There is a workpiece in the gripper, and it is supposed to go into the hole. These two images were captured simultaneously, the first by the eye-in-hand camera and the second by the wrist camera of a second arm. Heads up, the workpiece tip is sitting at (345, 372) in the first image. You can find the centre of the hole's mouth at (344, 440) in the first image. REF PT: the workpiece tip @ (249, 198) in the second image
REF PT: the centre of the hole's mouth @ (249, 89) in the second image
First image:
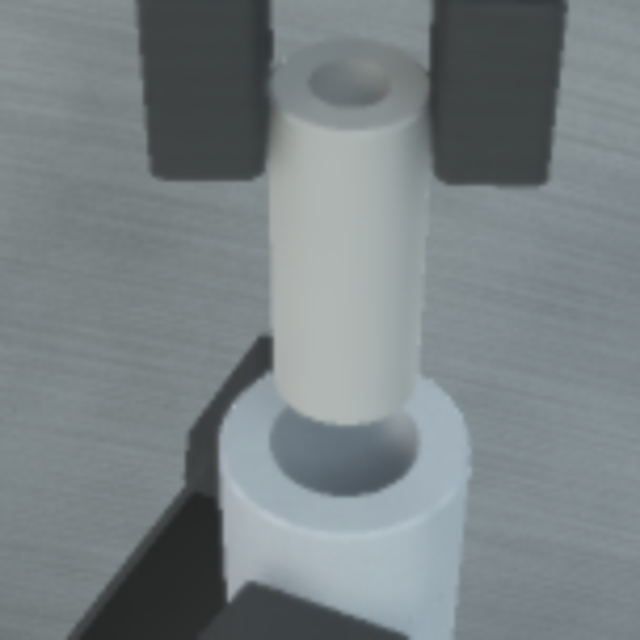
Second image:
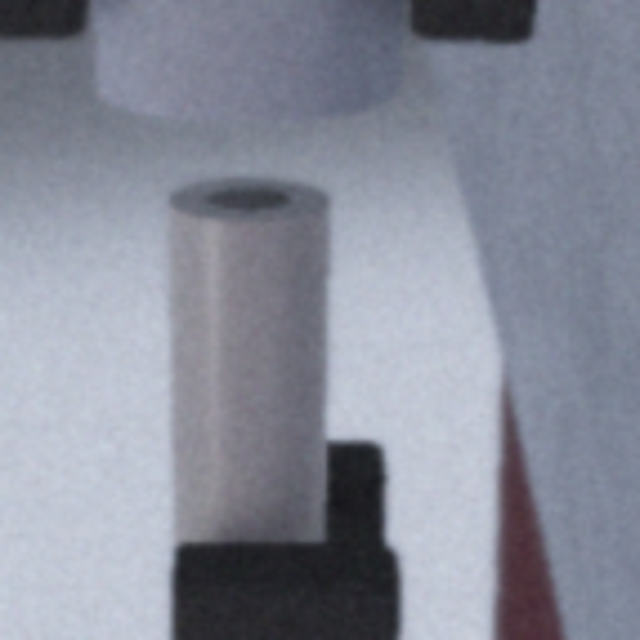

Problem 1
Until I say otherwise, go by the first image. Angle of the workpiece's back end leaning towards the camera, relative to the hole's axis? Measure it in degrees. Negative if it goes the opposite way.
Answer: 0
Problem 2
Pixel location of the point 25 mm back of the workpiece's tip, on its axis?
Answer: (350, 117)
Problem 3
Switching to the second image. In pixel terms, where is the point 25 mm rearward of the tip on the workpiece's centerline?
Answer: (248, 528)
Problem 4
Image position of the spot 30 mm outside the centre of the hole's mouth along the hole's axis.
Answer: (248, 493)
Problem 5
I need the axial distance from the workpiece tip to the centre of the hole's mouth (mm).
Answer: 7.8 mm
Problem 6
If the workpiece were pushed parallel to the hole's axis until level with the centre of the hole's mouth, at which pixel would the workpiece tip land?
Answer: (249, 89)
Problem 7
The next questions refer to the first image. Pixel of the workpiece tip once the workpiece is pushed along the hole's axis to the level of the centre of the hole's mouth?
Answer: (344, 440)
